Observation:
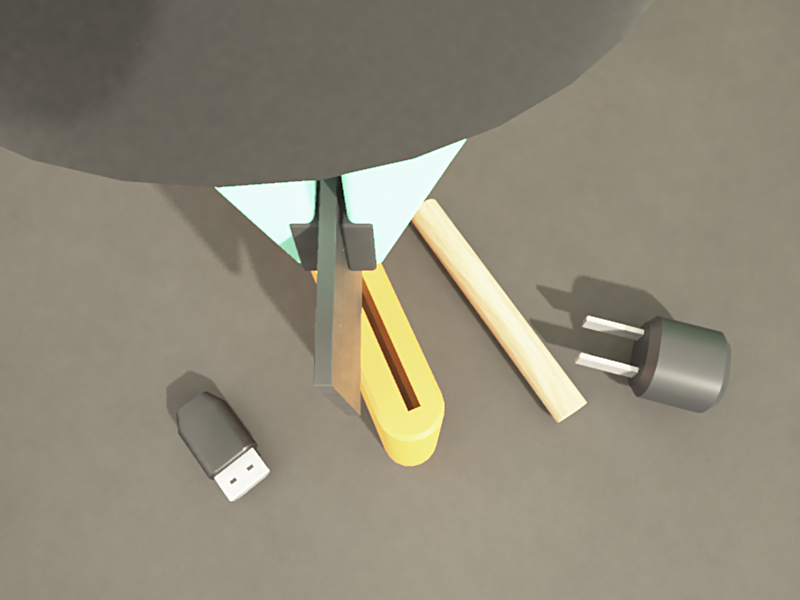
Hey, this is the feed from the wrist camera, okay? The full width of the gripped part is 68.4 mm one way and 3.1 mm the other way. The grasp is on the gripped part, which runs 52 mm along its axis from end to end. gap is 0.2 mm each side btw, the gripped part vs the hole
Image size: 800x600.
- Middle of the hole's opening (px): [362, 290]
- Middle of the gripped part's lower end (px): [356, 281]
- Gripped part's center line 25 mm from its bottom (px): [345, 247]
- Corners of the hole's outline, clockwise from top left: [310, 188], [322, 184], [421, 406], [408, 412]
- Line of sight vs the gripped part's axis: 18 degrees
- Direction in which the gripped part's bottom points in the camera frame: [0.03, 0.27, 0.96]
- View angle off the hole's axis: 23 degrees
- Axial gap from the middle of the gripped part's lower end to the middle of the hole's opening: 4.5 mm
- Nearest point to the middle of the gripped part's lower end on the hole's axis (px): [360, 283]
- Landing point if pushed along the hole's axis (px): [357, 287]
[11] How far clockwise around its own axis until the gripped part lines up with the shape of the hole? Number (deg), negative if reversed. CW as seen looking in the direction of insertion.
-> -23
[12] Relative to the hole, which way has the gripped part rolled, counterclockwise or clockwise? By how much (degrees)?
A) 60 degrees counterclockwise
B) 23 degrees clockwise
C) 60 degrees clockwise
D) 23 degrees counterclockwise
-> B
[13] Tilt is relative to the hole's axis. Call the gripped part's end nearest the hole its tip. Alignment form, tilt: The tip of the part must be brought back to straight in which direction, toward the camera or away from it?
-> The tip must be brought back 5° toward the camera.
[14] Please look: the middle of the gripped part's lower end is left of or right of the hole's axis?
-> Left
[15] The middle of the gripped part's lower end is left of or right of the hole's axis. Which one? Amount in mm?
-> 1.0 mm left
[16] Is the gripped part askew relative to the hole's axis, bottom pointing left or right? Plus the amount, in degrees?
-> 2 degrees right
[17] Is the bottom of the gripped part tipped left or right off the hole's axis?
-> Right
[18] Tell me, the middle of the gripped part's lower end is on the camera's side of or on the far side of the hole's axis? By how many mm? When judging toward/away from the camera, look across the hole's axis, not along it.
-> 0.9 mm to the far side
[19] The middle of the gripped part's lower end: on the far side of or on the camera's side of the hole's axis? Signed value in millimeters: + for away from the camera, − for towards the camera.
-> +0.9
